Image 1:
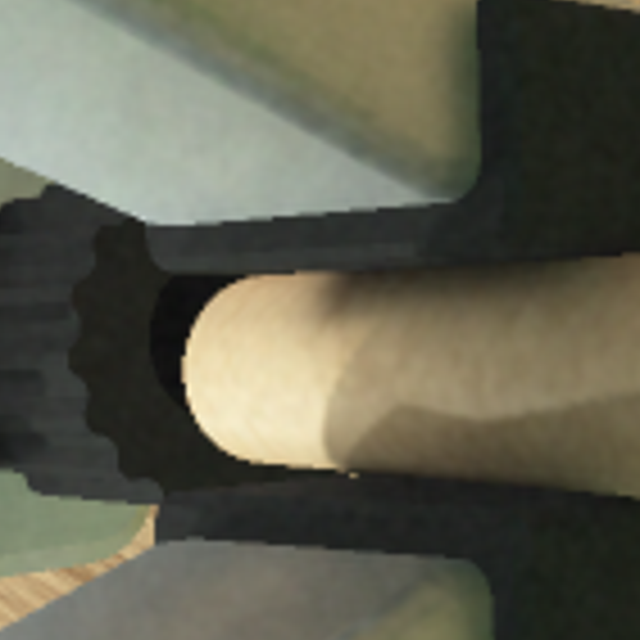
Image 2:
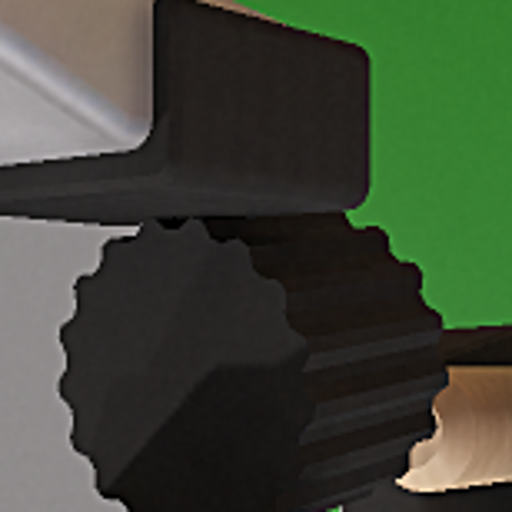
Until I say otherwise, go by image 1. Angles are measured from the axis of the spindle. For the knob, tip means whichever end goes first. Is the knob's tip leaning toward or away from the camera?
It's leaning away from the camera.

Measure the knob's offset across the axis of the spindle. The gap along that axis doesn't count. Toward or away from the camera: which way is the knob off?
Away from the camera

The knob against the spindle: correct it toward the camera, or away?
toward the camera

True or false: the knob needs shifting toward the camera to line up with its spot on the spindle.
True

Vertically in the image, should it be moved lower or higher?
Lower
